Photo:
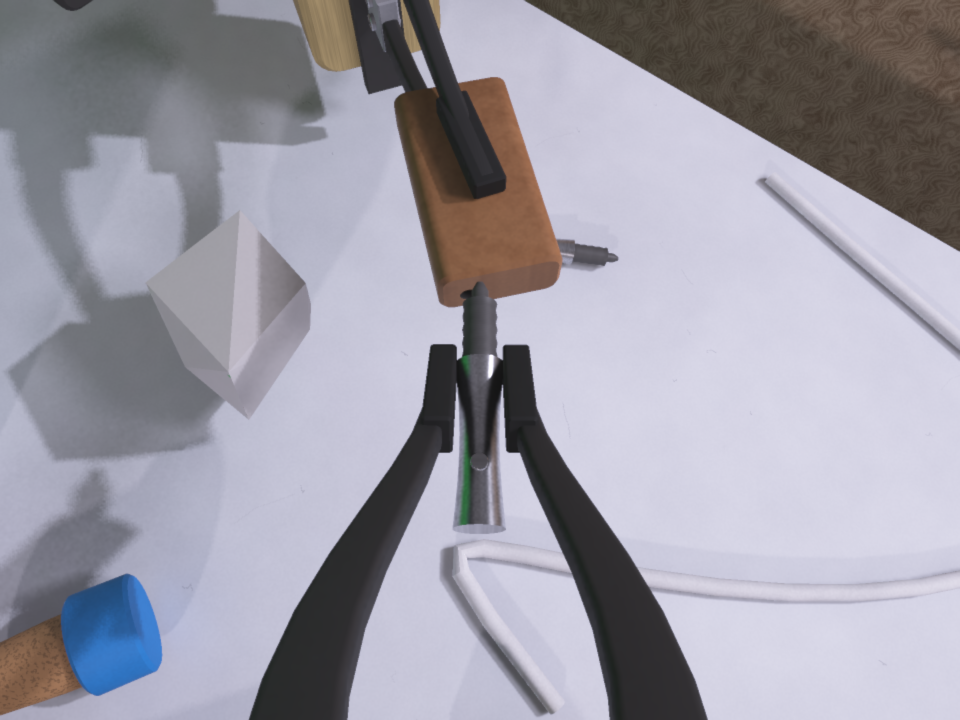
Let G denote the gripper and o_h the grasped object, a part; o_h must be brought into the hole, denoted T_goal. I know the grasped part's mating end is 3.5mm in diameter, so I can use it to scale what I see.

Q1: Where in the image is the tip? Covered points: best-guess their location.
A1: (479, 283)
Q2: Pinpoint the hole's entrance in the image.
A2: (468, 294)
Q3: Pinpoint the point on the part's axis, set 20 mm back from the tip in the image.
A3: (479, 373)
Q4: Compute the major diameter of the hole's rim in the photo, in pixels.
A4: 18
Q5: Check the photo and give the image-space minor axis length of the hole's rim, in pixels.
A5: 9
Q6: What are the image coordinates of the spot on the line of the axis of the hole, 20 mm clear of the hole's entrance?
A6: (490, 377)
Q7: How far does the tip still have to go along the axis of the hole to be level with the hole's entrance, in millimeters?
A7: 3 mm
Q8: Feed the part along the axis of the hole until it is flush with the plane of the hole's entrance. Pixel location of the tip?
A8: (476, 270)
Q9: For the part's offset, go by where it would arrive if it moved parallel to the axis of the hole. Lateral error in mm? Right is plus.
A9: 3 mm
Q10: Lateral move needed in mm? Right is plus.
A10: -3 mm
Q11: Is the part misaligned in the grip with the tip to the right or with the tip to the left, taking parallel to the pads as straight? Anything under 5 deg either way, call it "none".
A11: none
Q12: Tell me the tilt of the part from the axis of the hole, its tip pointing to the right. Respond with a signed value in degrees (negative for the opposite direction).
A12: +13
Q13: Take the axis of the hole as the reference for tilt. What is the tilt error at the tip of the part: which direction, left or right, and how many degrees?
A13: Right, 13°
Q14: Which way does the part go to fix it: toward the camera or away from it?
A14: Away from the camera, 9 mm.
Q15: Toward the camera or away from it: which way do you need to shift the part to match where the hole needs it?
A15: Away
